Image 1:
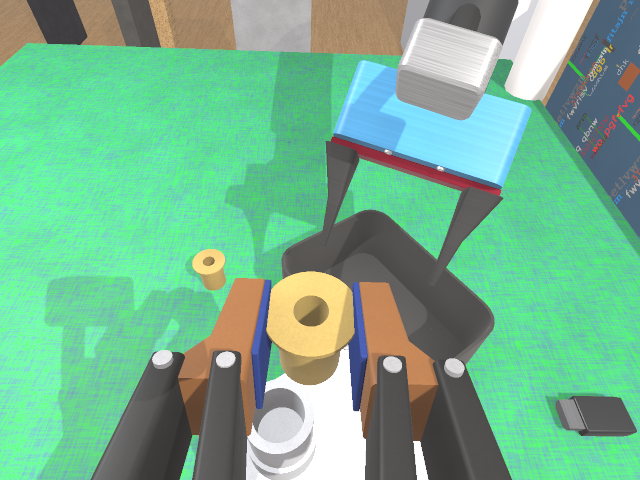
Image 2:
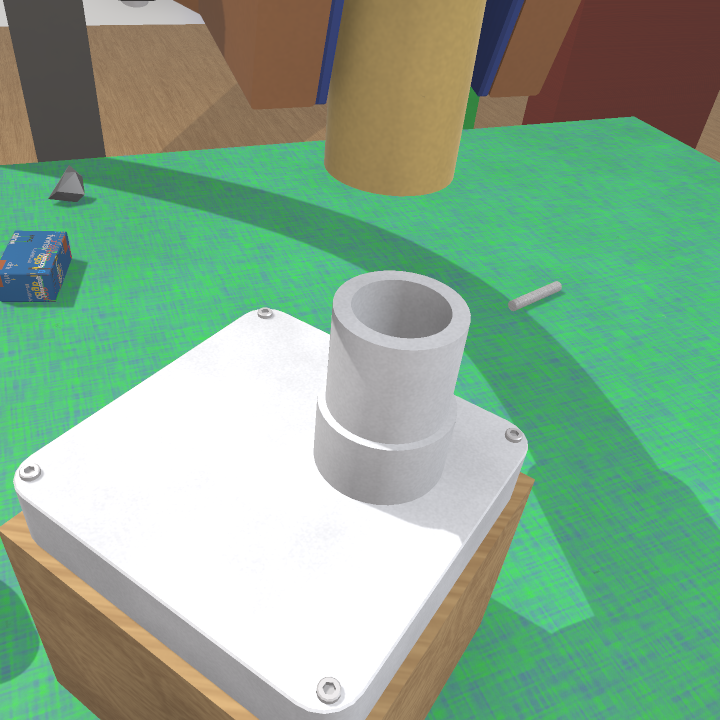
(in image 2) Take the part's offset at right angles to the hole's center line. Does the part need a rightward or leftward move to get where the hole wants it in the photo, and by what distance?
Rightward, 6.2 mm
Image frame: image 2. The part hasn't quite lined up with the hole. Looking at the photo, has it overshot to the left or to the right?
It has overshot to the left.
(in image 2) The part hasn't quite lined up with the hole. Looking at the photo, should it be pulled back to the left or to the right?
It should be pulled back to the right.
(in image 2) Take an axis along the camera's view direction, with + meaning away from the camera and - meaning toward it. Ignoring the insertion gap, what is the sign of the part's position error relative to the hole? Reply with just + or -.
-
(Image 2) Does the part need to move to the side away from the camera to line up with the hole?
Yes
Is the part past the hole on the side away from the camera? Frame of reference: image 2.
No
